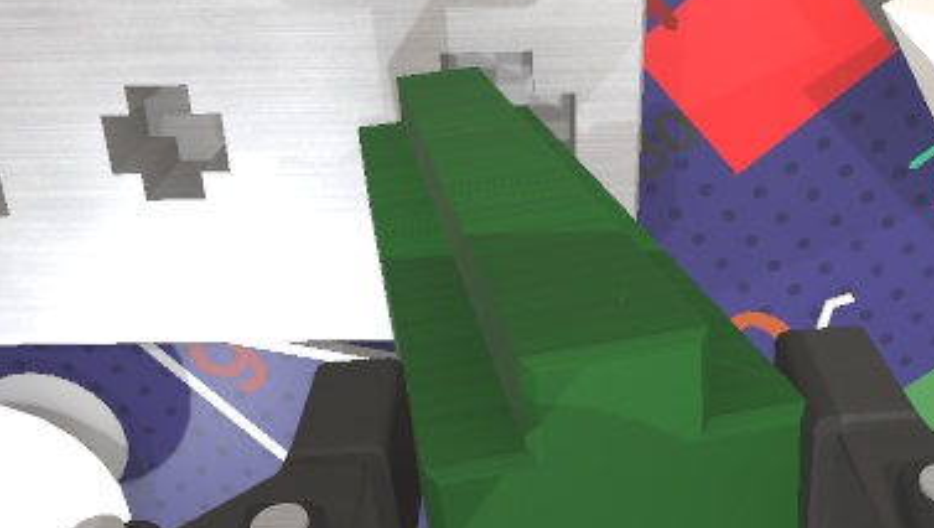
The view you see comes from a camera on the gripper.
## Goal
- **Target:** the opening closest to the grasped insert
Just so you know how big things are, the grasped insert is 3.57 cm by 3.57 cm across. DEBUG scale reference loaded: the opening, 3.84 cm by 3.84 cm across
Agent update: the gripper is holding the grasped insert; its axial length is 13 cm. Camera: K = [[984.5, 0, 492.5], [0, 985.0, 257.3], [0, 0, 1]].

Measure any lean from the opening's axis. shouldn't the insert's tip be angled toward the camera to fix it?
yes
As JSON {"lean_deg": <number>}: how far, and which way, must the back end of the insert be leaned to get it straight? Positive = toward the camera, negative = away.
{"lean_deg": -6}
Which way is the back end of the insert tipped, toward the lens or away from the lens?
Toward the lens
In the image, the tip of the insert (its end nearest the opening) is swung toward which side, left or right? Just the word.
left
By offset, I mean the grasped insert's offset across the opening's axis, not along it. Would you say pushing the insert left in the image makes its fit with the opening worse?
Yes
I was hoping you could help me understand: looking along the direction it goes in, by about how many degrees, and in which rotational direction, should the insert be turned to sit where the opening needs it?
4° clockwise
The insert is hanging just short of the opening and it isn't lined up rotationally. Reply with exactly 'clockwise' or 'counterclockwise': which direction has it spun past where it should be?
counterclockwise
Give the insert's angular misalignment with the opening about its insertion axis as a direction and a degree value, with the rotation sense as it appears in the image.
anticlockwise 4 deg
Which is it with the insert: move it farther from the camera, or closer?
Move it closer to the camera, 2 mm.
